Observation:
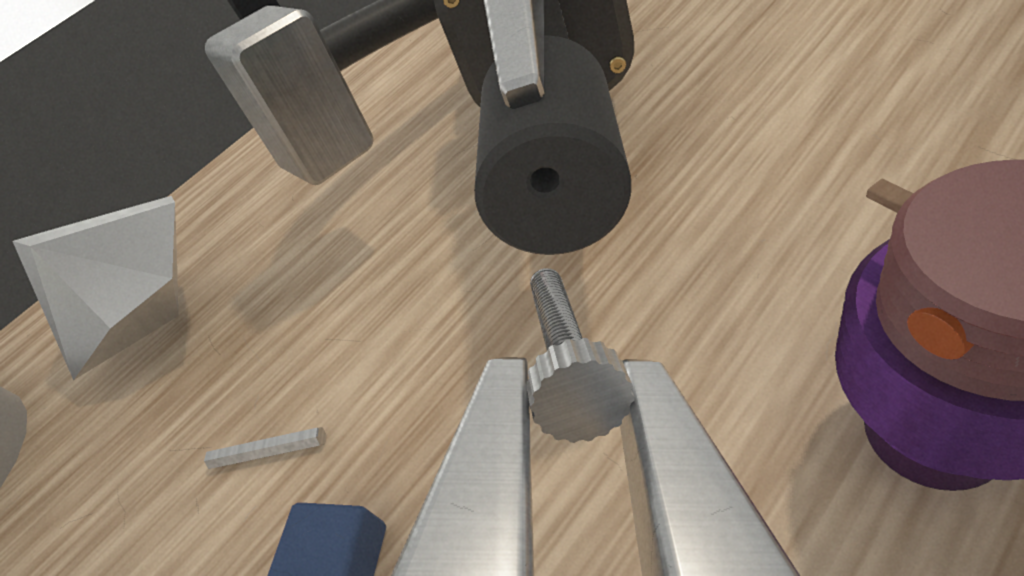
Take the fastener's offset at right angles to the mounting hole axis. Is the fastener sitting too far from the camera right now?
No

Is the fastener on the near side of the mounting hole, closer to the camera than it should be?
Yes

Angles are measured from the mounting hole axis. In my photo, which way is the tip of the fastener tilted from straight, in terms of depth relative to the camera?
Away from the camera

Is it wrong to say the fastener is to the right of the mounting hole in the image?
Yes

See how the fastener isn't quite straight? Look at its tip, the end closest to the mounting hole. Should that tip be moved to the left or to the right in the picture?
Right
